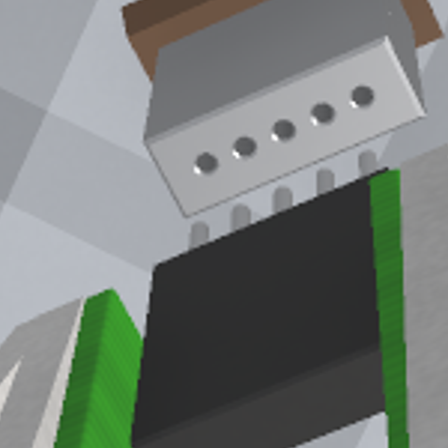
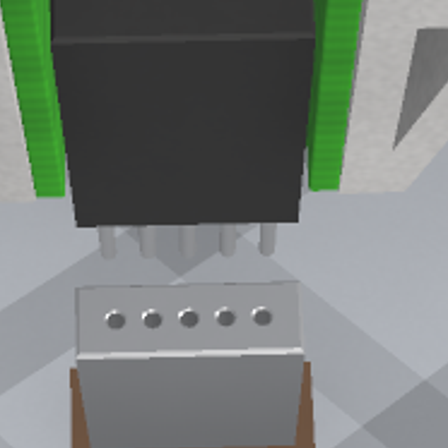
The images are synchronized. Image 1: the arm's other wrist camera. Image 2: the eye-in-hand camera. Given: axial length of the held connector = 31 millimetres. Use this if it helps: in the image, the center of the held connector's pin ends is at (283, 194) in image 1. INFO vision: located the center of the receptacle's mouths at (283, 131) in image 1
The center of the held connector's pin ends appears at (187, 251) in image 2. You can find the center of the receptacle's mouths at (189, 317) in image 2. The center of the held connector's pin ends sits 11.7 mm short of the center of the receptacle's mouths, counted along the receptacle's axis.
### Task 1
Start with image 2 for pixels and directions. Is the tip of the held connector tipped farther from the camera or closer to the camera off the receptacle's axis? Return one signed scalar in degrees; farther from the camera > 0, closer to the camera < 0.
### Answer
0
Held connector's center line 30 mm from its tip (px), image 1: (281, 410)
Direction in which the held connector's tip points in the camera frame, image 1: [0.02, -0.33, 0.94]
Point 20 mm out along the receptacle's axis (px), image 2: (185, 197)
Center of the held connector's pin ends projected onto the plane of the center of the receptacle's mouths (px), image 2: (189, 317)
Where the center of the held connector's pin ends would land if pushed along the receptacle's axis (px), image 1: (284, 130)
